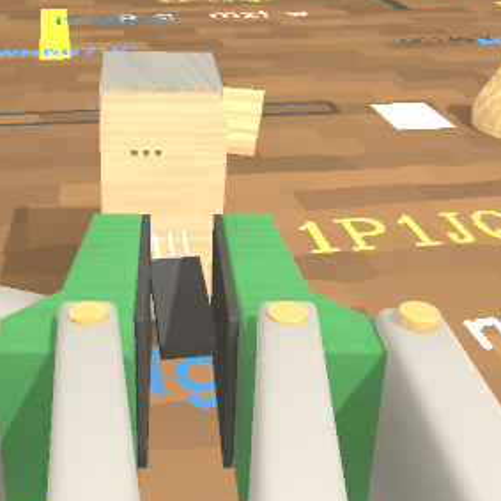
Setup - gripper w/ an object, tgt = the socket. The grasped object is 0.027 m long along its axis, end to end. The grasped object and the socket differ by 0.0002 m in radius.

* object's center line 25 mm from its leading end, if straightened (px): [175, 322]

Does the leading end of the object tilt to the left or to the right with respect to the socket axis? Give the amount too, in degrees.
left, 4°

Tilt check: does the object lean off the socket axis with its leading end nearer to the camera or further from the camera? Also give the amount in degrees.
nearer, 10°

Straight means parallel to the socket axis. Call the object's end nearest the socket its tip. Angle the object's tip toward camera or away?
away
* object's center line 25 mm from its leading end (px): [187, 342]

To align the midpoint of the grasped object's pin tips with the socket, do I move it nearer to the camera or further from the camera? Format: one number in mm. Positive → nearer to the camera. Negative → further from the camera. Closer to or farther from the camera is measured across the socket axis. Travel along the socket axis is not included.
+2.3
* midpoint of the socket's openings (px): [146, 153]

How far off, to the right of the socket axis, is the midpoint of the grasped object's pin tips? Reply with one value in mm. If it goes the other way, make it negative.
+3.6

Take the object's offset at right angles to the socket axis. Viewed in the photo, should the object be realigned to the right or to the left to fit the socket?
Left
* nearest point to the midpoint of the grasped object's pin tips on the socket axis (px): [148, 224]
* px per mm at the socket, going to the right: 4.6
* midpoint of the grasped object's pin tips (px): [168, 234]
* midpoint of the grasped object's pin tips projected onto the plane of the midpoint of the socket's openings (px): [163, 162]
